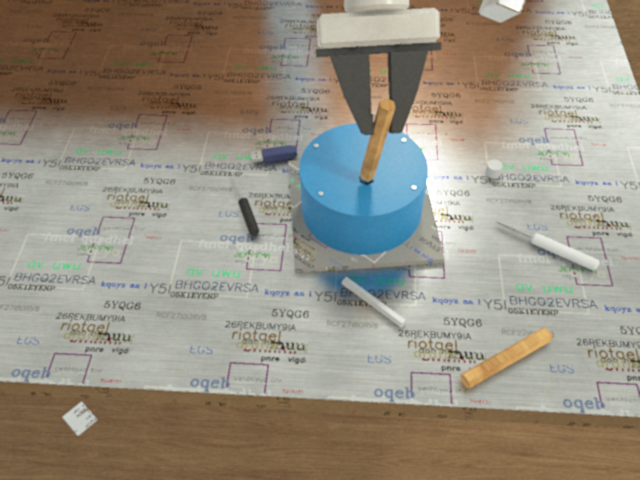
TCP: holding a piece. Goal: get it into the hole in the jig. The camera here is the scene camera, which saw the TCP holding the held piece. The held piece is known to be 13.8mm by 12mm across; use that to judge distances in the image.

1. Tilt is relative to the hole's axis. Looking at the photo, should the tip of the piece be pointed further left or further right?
It should be pointed further right.

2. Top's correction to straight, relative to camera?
2° away from the camera.

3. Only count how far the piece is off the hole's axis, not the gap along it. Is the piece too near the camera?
Yes

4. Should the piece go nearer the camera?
No

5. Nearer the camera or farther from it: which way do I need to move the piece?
Farther from it.
